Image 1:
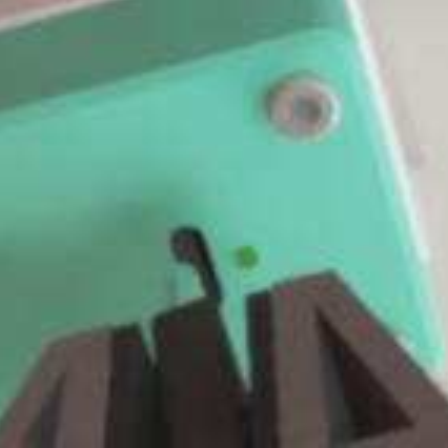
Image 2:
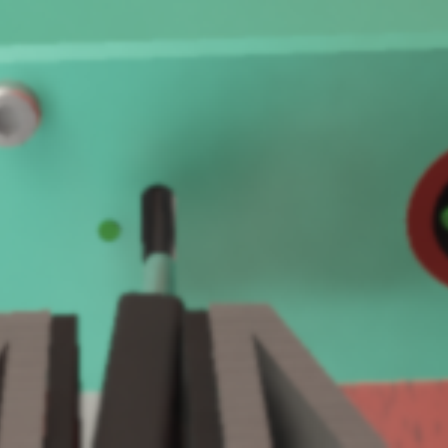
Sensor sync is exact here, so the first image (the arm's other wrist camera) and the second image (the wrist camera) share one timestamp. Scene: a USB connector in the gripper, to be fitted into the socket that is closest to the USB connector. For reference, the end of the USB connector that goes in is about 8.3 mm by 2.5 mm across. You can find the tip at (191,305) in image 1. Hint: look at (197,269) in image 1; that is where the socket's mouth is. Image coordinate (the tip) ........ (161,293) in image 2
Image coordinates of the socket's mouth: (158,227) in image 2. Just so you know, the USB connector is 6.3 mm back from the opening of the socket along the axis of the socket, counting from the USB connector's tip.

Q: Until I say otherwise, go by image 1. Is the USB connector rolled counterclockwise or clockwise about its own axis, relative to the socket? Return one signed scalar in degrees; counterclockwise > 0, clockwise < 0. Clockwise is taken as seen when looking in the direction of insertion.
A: 0.0
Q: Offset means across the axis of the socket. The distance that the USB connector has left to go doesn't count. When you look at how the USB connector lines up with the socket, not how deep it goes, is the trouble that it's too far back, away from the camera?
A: No
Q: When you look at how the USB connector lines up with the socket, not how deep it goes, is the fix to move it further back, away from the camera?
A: Yes
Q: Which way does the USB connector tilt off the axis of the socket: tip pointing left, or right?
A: Left
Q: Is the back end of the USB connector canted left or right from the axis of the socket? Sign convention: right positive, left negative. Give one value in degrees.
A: 7.8
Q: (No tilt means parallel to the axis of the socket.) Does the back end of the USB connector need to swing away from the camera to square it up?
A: Yes
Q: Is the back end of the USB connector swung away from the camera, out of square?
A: No
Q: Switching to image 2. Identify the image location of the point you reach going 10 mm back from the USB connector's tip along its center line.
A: (148,384)
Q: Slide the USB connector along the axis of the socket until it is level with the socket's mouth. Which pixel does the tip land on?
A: (158,243)
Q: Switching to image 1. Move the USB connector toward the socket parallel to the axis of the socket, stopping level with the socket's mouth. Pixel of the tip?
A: (191,252)
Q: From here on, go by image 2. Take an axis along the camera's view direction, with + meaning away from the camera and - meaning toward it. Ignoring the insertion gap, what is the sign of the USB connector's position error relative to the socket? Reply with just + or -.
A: +
